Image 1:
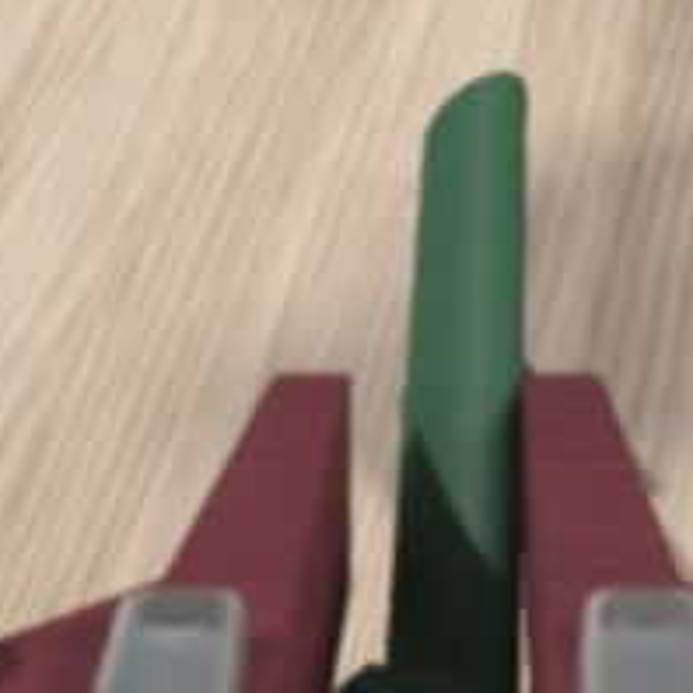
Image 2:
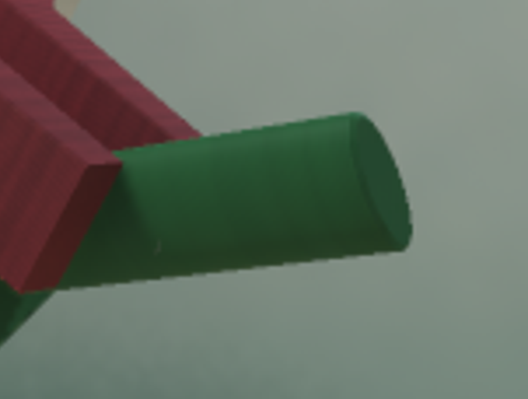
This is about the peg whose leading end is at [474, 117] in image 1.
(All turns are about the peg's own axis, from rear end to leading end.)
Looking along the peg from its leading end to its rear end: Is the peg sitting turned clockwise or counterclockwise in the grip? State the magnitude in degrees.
counterclockwise, 27°
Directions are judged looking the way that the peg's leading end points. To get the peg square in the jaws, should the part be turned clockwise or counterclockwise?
counterclockwise
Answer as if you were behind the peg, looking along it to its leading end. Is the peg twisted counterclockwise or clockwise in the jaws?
clockwise
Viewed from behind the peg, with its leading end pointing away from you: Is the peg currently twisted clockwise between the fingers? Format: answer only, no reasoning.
yes
